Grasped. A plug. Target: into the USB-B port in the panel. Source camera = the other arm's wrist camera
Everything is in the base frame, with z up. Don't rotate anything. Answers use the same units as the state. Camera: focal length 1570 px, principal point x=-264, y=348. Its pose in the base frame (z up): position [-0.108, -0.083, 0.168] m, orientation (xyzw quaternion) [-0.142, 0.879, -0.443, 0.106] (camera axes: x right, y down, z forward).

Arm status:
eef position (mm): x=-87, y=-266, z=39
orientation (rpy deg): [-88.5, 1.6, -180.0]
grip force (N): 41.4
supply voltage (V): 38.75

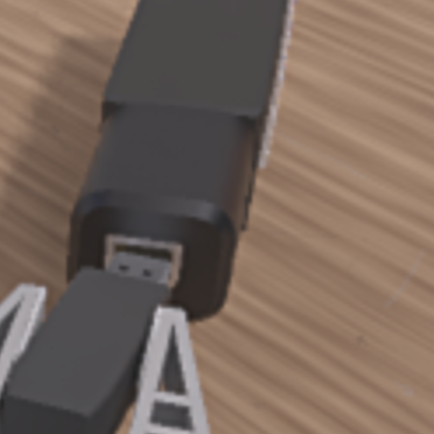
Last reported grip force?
41.4 N
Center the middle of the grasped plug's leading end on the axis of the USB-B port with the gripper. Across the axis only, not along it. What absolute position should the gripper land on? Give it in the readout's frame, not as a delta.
x=-87, y=-266, z=39
